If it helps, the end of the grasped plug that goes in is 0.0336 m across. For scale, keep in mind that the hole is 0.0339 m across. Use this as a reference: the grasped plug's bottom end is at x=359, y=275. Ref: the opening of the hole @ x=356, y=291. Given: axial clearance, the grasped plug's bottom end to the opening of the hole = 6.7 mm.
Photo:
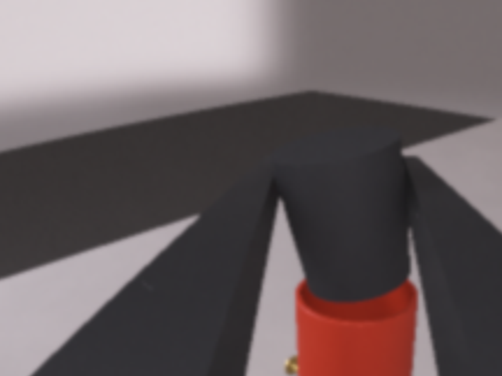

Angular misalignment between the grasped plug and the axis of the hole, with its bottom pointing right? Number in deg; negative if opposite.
+10
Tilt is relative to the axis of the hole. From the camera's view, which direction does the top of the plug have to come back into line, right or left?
Right
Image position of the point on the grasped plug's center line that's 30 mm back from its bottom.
x=341, y=178
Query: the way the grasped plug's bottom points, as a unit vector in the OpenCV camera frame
[0.18, 0.94, 0.30]
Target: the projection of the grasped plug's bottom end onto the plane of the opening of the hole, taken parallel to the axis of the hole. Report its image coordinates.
x=358, y=295
